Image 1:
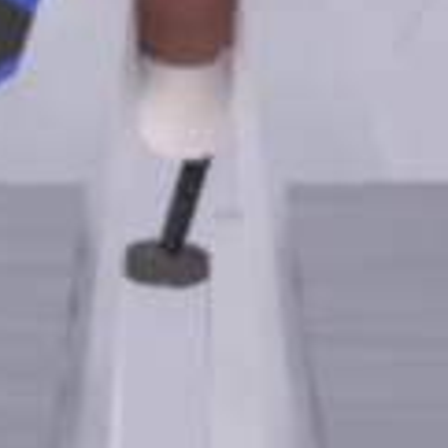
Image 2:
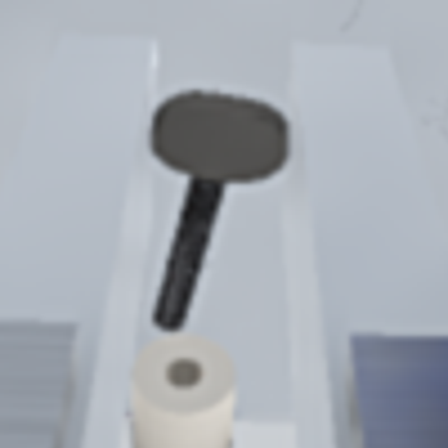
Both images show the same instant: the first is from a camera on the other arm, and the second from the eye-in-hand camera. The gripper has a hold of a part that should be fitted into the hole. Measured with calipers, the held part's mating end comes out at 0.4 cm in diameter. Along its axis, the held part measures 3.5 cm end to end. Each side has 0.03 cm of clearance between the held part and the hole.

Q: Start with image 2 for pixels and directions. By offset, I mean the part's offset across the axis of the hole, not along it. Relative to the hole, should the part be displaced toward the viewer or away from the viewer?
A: Toward the viewer
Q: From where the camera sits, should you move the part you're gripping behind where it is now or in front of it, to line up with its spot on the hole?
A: In front
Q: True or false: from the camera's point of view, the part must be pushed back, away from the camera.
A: False
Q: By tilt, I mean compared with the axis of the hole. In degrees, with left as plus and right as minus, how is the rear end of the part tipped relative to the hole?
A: -9.9°
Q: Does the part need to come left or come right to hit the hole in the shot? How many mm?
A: Right, 2 mm
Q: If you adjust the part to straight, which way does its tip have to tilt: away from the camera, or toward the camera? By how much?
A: Toward the camera, 1.7 degrees
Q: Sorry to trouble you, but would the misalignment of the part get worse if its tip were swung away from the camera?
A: Yes
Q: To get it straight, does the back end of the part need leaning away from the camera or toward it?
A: Away from the camera
